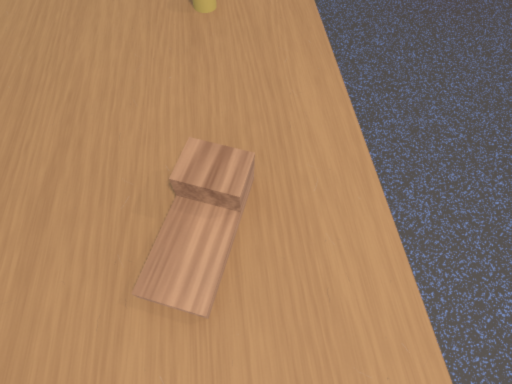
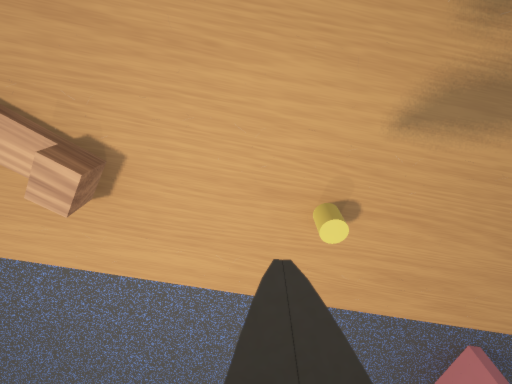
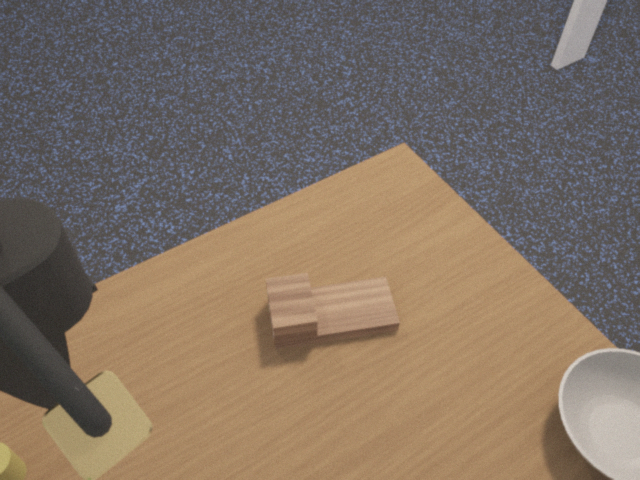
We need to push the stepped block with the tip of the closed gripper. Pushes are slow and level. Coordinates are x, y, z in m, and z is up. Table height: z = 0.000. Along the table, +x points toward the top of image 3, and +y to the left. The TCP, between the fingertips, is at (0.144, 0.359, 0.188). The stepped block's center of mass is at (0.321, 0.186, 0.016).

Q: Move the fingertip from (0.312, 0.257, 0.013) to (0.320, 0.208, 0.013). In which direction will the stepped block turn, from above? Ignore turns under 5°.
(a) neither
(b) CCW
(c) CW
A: a
